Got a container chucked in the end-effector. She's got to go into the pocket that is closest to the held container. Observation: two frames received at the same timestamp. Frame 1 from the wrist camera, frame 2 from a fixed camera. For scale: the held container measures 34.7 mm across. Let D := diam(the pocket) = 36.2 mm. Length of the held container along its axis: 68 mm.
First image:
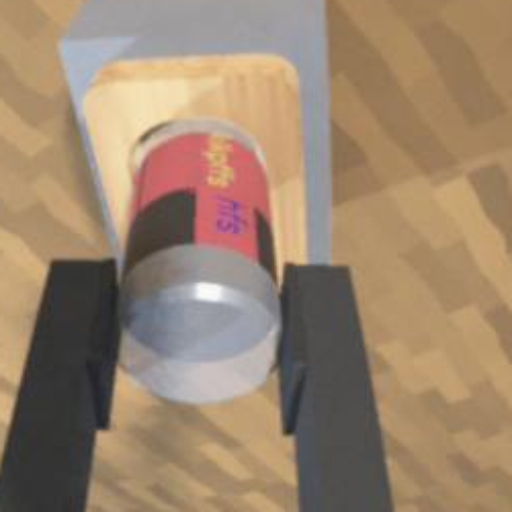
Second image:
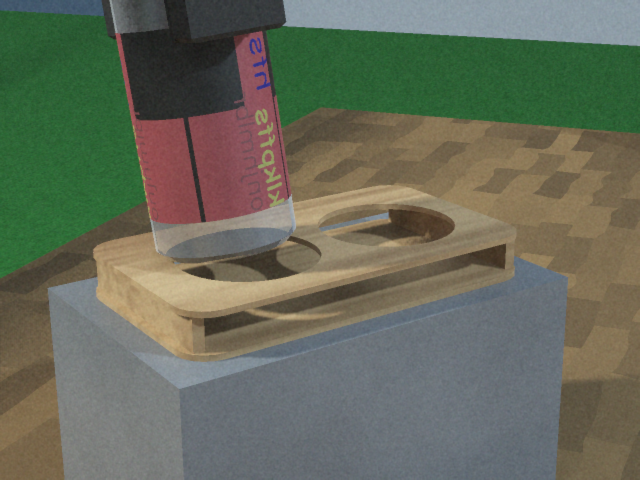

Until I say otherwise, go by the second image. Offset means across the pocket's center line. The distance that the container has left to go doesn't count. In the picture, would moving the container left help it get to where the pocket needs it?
No
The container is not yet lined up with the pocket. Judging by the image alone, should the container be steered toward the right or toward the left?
Toward the right
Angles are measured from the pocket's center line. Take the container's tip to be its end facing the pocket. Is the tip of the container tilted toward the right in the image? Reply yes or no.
yes
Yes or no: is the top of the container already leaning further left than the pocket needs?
yes
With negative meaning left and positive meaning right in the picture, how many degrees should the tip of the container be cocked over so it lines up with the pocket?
-7°
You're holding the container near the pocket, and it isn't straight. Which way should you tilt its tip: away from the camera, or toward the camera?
away
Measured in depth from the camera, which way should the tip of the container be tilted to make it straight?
Away from the camera
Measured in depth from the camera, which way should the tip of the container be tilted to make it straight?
Away from the camera
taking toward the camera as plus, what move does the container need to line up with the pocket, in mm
+1.4 mm
